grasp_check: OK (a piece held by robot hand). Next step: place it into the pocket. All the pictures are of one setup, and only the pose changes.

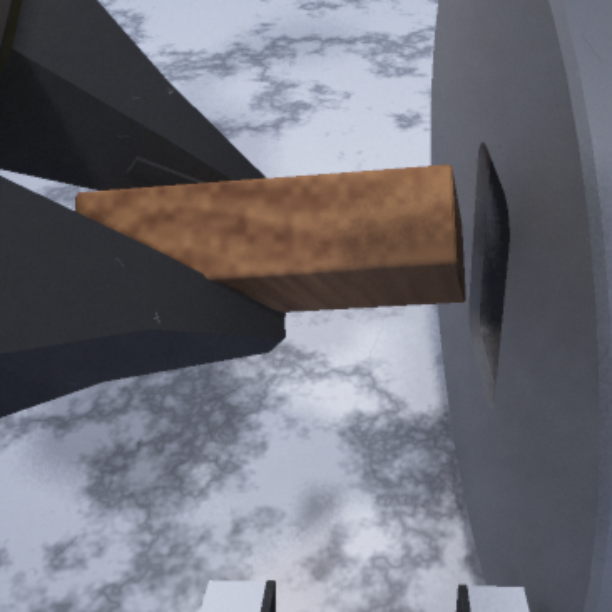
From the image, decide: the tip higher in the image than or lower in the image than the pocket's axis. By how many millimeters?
higher, 7.7 mm
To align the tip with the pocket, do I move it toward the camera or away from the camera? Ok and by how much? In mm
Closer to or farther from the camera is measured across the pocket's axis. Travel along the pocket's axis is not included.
away, 5.9 mm
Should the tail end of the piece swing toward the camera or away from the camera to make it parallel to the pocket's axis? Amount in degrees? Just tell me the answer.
toward, 11°
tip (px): (459, 240)
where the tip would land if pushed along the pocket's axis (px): (489, 238)
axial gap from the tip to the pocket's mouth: 5.5 mm

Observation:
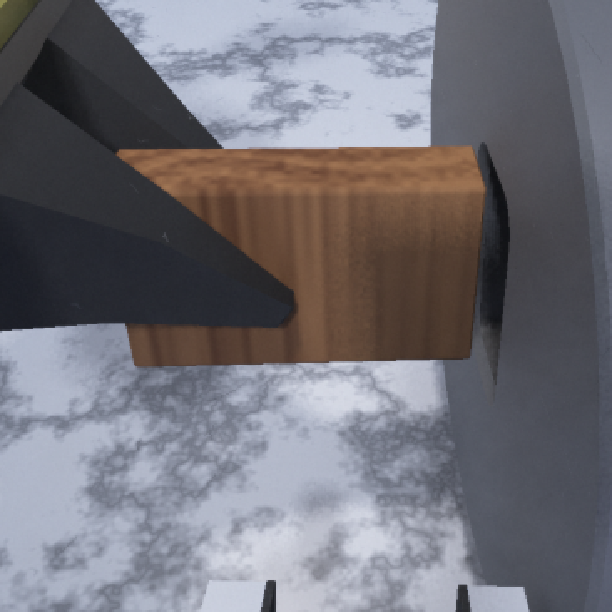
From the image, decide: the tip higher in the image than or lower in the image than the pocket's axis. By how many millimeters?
higher, 4.8 mm
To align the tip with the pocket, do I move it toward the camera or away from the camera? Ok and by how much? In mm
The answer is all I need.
toward, 0.2 mm
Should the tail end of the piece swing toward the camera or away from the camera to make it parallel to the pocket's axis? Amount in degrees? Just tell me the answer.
toward, 1°
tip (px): (471, 255)
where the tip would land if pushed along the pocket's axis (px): (484, 254)
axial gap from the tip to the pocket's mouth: 2.4 mm

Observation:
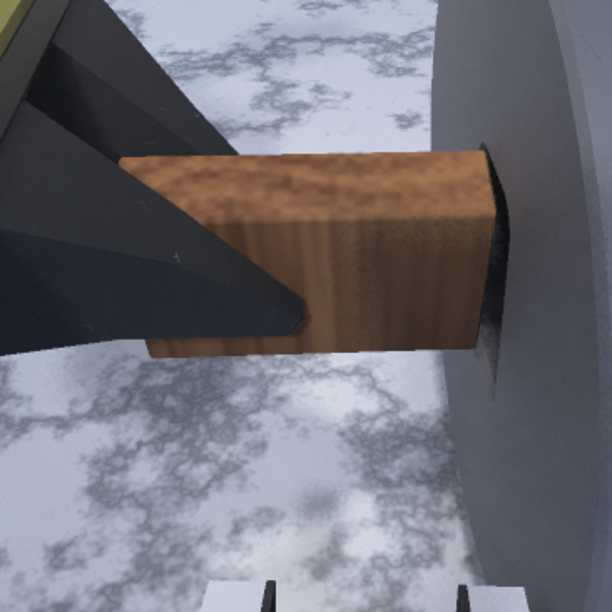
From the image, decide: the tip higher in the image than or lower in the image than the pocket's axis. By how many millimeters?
higher, 4.7 mm
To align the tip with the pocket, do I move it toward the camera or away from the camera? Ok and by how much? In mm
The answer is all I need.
away, 0.4 mm
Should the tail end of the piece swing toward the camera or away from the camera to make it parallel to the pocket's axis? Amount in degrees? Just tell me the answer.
toward, 2°
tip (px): (480, 255)
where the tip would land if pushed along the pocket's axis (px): (484, 254)
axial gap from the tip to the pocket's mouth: 0.8 mm

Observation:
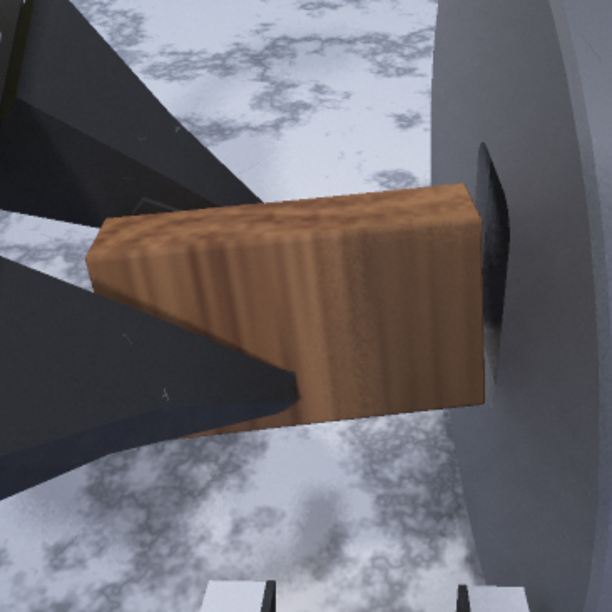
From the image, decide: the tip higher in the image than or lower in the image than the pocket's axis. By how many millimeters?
lower, 2.7 mm
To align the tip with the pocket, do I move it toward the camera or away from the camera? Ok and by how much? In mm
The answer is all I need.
away, 5.6 mm
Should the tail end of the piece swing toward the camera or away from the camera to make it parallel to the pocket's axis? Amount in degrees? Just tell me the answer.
toward, 1°
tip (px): (475, 295)
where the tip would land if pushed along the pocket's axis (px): (493, 293)
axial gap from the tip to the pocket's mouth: 3.3 mm

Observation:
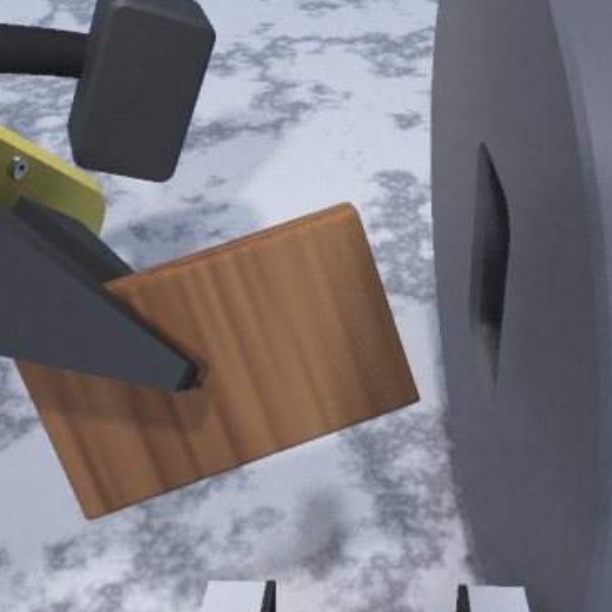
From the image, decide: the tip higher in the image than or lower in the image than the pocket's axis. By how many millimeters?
lower, 2.2 mm
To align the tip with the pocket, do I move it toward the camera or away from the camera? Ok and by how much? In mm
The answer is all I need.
toward, 2.0 mm
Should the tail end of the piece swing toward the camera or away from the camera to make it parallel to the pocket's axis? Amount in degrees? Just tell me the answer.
0°
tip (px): (384, 299)
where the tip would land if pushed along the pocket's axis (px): (485, 291)
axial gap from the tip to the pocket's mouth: 19.5 mm

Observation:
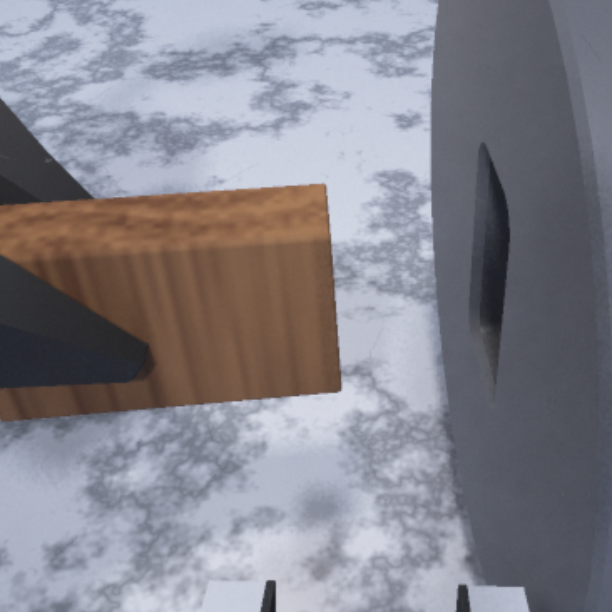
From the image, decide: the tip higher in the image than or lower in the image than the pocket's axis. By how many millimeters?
0.0 mm
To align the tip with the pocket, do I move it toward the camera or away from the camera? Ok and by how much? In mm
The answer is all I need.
0.0 mm
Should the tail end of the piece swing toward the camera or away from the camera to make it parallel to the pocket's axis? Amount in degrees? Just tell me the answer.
0°
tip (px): (334, 291)
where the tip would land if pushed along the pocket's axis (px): (486, 279)
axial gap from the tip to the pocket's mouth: 28.9 mm

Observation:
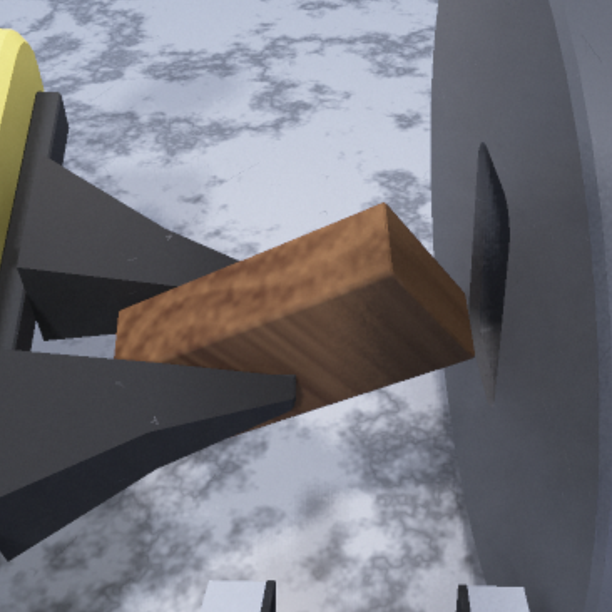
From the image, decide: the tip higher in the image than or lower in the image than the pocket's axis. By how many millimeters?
0.0 mm
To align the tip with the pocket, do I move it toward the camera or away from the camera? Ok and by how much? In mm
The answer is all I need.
toward, 7.4 mm
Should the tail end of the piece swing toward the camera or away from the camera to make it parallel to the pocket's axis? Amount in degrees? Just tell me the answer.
toward, 25°
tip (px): (433, 284)
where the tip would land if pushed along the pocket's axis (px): (479, 280)
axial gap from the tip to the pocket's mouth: 9.3 mm

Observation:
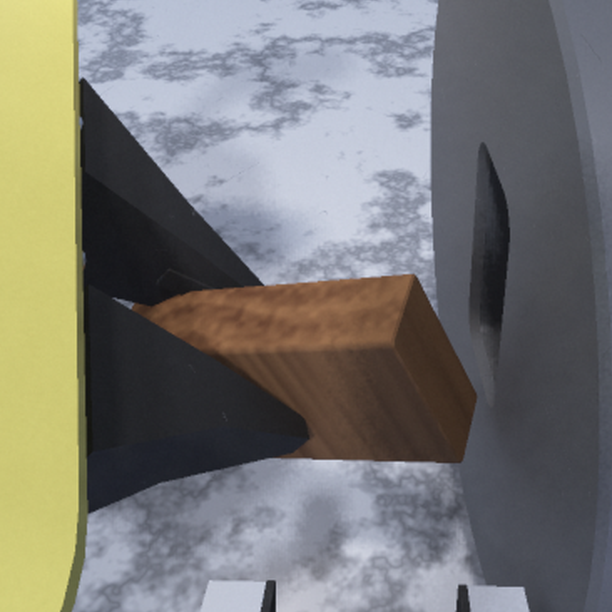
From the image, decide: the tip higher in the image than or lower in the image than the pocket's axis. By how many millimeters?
lower, 16.8 mm
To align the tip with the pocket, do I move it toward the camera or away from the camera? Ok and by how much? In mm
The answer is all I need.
away, 0.7 mm
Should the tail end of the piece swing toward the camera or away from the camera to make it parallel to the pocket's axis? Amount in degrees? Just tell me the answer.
toward, 30°
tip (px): (440, 372)
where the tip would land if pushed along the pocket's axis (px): (494, 368)
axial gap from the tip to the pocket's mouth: 10.4 mm
